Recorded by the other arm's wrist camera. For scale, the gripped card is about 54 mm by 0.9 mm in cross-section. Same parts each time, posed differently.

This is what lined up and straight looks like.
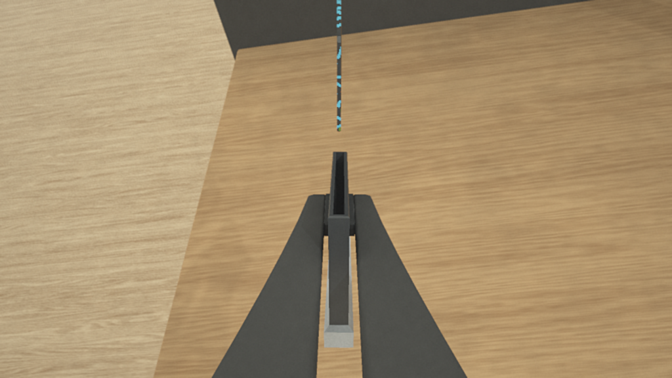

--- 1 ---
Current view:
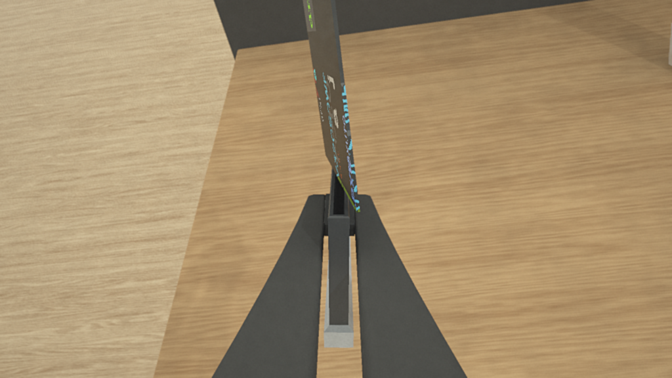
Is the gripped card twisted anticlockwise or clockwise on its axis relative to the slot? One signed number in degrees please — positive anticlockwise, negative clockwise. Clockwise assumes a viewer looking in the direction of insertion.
11
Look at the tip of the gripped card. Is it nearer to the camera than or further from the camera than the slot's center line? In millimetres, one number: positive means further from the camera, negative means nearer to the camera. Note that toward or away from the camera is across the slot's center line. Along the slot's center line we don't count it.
-3.4
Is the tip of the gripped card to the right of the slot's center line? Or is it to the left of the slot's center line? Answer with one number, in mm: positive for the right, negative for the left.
0.0
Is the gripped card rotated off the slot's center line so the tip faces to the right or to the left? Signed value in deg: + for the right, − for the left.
7
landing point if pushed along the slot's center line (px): [339, 181]
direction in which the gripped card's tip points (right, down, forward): [0.13, 0.92, 0.38]

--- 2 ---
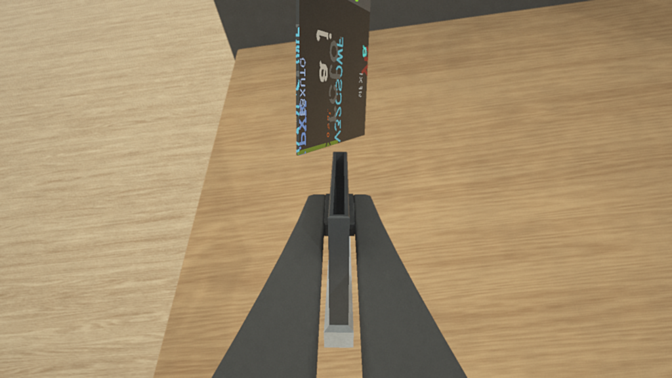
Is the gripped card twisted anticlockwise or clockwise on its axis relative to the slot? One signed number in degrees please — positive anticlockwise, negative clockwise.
-22
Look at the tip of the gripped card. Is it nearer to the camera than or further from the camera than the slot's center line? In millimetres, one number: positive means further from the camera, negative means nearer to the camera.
4.6
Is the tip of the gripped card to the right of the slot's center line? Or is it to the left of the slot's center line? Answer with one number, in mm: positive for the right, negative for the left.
-1.0
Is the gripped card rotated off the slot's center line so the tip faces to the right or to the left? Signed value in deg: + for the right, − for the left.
-2
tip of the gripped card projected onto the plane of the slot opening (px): [336, 172]
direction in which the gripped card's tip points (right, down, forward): [-0.03, 0.97, 0.26]

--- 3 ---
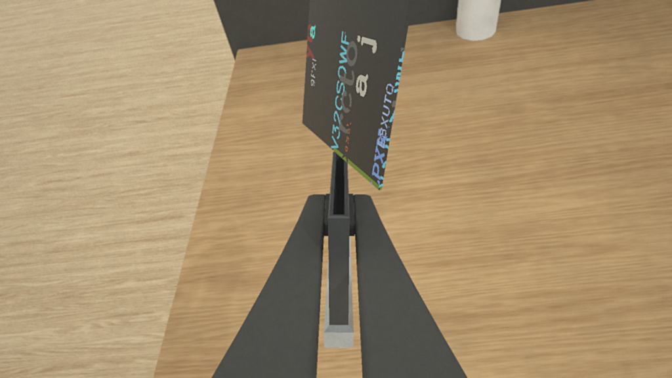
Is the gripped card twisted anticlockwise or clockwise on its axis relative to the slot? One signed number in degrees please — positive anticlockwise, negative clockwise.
25
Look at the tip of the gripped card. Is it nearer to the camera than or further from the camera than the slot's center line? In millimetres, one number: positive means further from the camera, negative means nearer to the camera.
-9.2
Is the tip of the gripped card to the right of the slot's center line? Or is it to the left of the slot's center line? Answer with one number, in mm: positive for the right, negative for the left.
-1.5
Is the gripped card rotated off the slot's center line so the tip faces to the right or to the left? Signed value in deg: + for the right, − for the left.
-6
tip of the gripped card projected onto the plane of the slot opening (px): [334, 187]
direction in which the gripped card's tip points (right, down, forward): [-0.10, 0.89, 0.43]

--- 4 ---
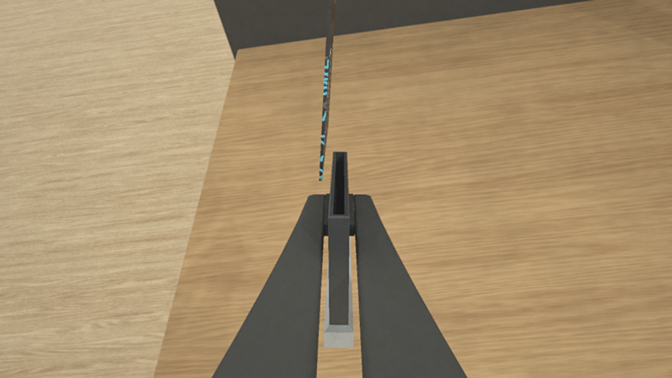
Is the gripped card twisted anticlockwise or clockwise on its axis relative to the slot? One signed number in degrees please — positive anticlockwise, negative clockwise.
0
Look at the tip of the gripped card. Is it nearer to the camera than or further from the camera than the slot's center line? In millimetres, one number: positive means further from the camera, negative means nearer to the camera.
6.9
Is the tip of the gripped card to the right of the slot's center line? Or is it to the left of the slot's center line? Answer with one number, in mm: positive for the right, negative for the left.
-5.0
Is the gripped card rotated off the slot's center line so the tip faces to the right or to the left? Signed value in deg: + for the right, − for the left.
-4
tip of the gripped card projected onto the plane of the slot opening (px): [324, 170]
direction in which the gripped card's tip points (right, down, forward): [-0.07, 0.90, 0.43]

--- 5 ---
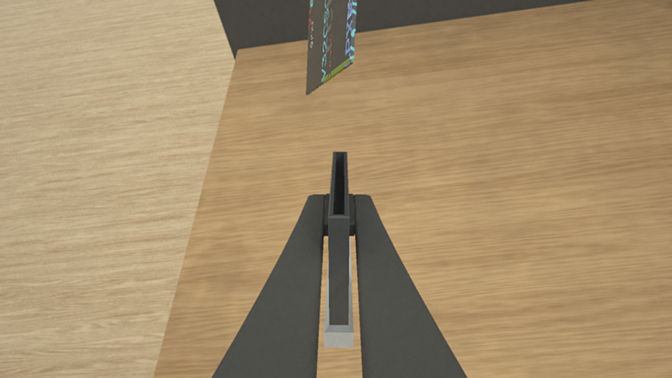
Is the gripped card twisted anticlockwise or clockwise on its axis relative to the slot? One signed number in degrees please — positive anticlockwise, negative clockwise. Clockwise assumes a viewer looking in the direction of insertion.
15
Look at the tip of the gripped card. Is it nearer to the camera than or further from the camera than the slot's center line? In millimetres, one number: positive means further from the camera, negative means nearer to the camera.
-4.2
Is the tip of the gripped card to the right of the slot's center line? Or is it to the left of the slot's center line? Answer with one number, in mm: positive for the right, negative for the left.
-4.5
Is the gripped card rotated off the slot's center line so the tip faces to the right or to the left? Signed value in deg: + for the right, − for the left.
-3
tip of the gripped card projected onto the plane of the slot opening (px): [325, 182]
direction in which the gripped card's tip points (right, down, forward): [-0.05, 0.99, 0.09]

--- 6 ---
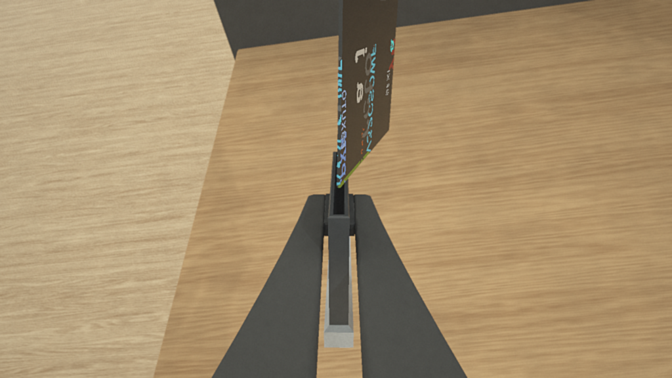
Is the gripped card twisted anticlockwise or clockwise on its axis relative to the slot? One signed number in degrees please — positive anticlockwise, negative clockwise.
-20
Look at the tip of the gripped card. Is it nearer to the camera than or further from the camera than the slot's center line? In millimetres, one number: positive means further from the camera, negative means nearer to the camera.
-0.3
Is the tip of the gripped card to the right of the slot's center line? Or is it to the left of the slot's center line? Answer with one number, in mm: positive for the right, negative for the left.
8.9
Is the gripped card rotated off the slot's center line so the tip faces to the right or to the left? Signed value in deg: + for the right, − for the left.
-1
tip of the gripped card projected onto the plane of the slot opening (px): [366, 177]
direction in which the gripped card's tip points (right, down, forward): [-0.01, 0.90, 0.44]

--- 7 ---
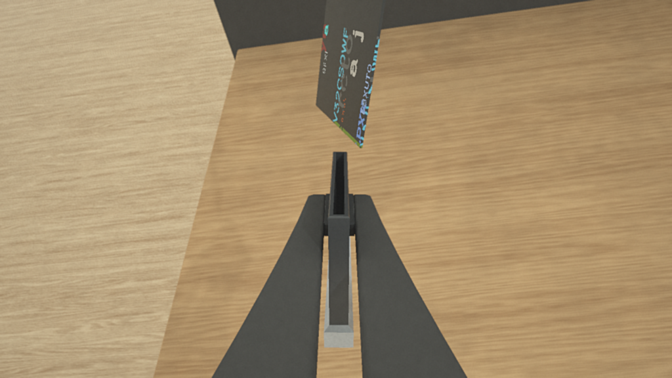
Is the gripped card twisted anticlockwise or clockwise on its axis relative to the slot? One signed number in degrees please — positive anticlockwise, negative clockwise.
18
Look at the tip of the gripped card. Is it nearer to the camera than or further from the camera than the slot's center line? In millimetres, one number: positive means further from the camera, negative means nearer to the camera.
23.4
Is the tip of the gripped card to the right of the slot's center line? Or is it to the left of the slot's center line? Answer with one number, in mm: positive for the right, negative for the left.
-1.4
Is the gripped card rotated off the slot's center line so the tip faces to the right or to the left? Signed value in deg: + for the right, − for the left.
-7
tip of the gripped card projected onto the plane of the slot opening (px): [335, 155]
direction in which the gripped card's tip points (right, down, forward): [-0.13, 0.90, 0.41]
